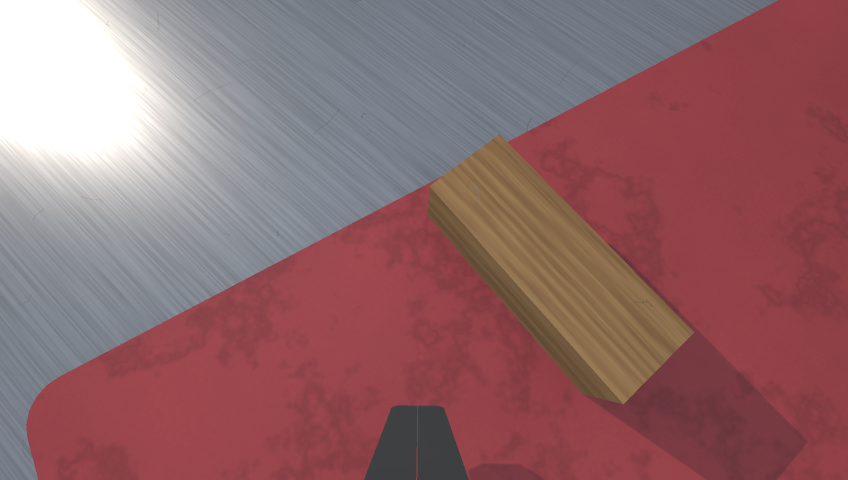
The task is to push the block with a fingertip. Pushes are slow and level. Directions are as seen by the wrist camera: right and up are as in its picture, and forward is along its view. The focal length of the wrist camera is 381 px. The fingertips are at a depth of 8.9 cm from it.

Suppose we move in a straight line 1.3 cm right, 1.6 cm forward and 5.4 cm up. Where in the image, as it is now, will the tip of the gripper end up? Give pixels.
[467, 190]

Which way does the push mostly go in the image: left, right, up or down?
up

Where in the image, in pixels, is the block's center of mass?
[541, 265]

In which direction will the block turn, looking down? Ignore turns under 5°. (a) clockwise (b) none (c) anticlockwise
a
